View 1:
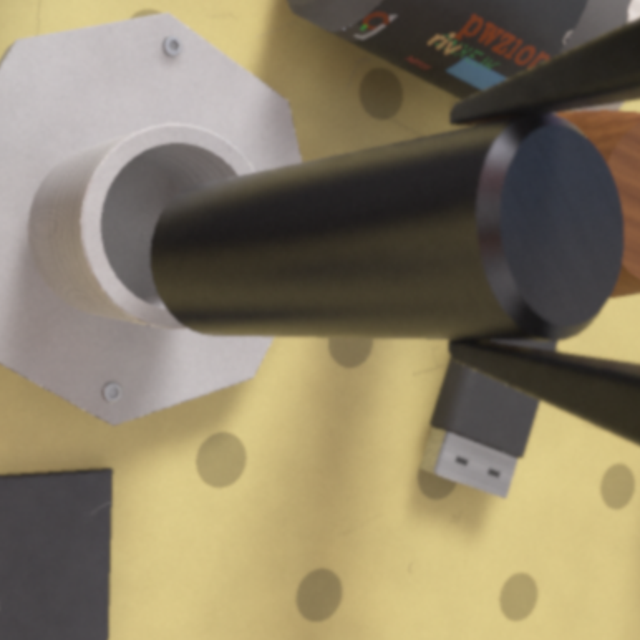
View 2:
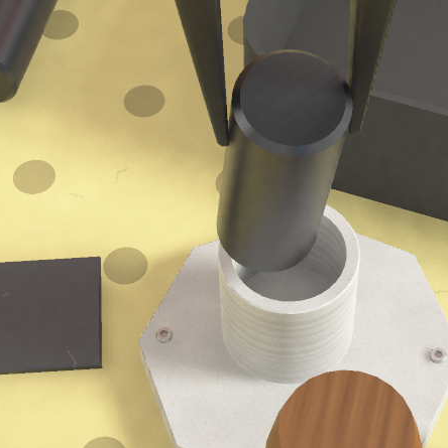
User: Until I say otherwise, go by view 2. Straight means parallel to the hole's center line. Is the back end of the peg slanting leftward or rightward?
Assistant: It slants rightward.

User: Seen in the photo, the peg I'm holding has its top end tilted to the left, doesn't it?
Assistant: No

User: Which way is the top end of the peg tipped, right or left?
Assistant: It's tipped right.

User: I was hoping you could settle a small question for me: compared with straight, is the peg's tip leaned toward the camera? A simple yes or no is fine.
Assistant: No

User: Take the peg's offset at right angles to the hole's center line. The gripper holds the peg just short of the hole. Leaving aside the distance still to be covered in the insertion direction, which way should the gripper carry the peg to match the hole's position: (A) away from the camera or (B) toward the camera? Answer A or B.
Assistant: A

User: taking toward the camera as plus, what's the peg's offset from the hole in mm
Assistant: +0.8 mm

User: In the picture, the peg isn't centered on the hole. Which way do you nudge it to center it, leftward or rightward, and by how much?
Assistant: Rightward, 6.2 mm

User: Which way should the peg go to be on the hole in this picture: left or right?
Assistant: right
